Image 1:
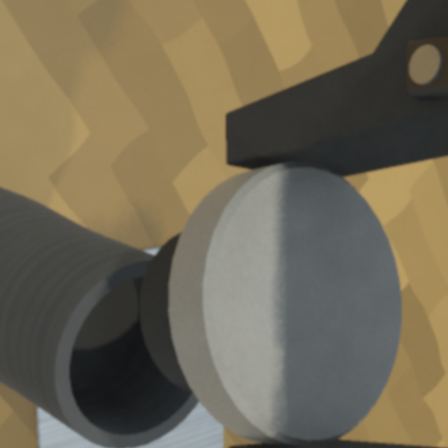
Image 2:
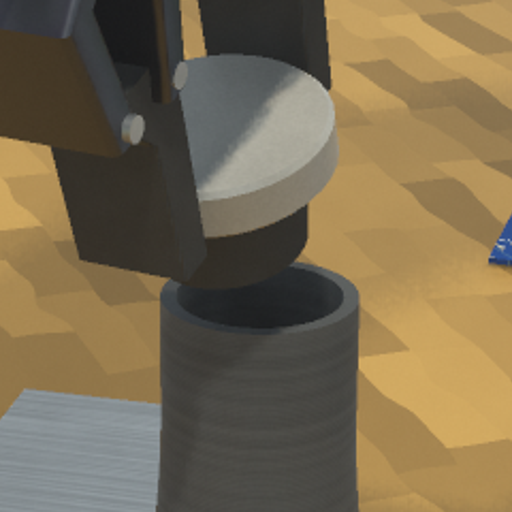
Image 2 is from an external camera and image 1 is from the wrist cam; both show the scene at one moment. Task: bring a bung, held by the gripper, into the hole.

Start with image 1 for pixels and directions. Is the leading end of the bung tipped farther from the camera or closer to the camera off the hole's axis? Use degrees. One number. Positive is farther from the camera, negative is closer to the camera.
+6
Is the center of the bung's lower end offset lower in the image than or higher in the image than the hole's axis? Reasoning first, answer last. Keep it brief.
Leading end at (208, 311), hole at (143, 356)
Gap along the axis ≈ 15.7 mm
Pushed straight in, it lands at (155, 289)
Its miss has a component of 66.4 px up in the image
Scale that way ≈ 5.42 px/mm
Offset = 66.4 / 5.42 = 12.3 mm
Answer: higher
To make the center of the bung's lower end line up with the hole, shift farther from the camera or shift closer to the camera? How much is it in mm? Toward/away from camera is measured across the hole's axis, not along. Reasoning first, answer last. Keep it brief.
Image 1: leading end at (208, 311), hole at (143, 356)
Image 2: leading end at (228, 238), hole at (259, 295)
Let g be the gap along the axis, d the offset away from image 1's camera, and s the offset downward in image 1
s ≈ -12.3 mm
In image 1 it looks 6.2 mm out along the axis: 0.64 g + 0.77 d + 0.04 s = 6.2
In image 2 it looks 10.0 mm out along the axis: 0.92 g + 0.27 d + 0.27 s = 10.0
Solving: g = 15.8 mm, d = -4.4 mm
Answer: farther, 4.4 mm
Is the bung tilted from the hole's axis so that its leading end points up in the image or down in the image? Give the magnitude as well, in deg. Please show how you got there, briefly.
Leading end at (208, 311)
20 mm back along its center line: (291, 306)
If it were straight, that would be at (287, 345)
The difference has a component of 36.7 px up in the image
At about 6.41 px/mm, that's 36.7 / 6.41 = 5.7 mm
Its back end leans asin(5.7 / 20) = 17° that way, so its leading end points down in the image
Answer: down, 17°
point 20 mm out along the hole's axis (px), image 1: (210, 391)
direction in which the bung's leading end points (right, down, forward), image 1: [-0.70, 0.01, 0.72]
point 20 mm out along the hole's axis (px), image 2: (260, 193)
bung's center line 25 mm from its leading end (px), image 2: (210, 124)
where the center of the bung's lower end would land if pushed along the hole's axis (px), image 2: (228, 319)
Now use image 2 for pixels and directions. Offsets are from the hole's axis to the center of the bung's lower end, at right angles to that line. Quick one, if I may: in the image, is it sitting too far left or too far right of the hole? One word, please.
left
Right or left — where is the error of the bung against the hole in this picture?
Left
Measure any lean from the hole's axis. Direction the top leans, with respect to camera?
Toward the camera.
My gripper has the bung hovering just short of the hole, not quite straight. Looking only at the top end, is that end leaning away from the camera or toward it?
Toward the camera.
